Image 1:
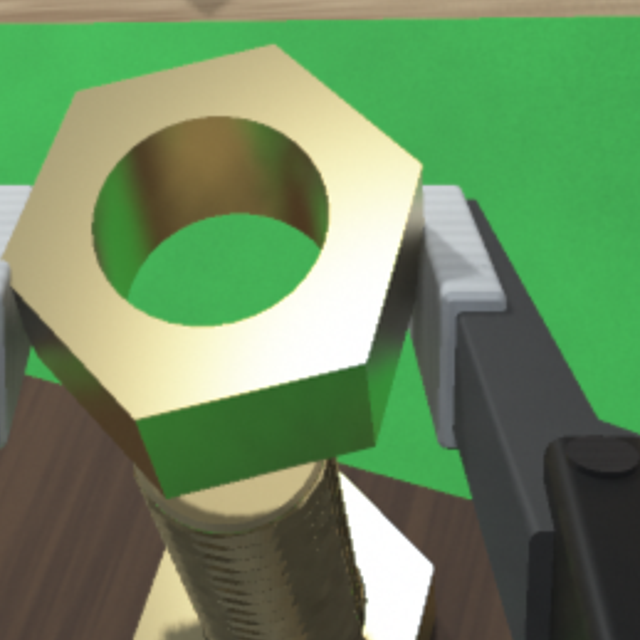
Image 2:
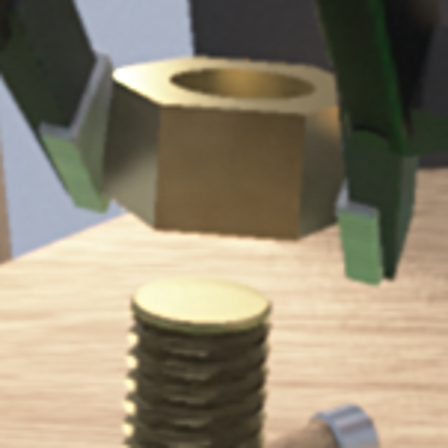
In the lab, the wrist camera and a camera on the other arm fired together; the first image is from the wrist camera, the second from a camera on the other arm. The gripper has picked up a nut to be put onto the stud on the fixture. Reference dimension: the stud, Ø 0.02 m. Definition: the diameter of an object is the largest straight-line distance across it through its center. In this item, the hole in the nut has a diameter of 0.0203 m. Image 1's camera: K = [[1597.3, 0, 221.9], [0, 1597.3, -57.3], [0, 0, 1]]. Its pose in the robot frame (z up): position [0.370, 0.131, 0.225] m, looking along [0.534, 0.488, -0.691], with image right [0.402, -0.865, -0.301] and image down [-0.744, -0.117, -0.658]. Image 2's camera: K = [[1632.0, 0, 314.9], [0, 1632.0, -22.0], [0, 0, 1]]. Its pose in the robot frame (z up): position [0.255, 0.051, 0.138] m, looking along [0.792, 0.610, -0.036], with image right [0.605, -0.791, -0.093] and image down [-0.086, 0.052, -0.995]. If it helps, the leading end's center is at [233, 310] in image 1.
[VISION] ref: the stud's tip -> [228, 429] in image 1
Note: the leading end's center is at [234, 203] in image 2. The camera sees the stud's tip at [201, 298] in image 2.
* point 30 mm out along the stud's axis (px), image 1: [180, 280]
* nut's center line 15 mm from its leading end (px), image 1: [213, 228]
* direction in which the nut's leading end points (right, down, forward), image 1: [0.12, 0.64, 0.76]
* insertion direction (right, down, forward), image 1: [0.13, 0.64, 0.76]
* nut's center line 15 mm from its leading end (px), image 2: [241, 97]
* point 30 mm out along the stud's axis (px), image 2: [213, 81]
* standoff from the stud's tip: 12 mm
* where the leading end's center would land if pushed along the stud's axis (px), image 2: [229, 286]
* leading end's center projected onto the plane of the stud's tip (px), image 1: [248, 365]
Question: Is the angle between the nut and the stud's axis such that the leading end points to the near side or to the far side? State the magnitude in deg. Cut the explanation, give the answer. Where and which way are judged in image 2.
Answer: 0 degrees
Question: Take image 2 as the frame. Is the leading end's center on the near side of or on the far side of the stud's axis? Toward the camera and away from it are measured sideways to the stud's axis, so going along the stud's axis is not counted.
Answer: far side
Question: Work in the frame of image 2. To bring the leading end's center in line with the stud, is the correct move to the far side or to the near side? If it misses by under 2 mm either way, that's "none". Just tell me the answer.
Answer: near side
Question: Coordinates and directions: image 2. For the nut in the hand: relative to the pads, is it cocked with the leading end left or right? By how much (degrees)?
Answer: right, 7 degrees
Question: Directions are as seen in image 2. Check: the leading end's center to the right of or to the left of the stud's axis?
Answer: right
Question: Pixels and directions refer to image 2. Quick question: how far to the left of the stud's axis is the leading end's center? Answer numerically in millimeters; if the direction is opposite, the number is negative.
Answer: -4
